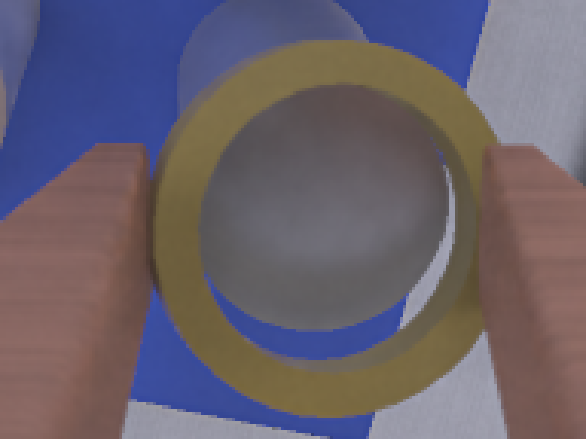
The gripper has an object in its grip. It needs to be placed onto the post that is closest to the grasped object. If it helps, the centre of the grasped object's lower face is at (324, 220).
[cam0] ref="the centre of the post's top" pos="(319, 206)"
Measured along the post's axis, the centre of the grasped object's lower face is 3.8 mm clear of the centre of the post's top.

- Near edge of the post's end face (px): (278, 86)
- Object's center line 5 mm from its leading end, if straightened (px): (331, 240)
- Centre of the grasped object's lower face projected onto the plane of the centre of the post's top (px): (319, 205)

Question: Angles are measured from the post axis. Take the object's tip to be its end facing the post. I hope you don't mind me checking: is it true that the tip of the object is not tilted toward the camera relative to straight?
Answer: Yes

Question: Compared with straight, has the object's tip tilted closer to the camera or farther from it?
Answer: Farther from the camera.

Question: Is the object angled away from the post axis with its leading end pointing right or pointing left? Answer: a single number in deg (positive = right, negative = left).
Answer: -12.0

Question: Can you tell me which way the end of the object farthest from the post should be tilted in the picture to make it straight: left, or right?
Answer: Left

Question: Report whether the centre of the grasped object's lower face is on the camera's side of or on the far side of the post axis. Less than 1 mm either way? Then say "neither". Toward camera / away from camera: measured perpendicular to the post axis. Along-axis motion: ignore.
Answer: neither
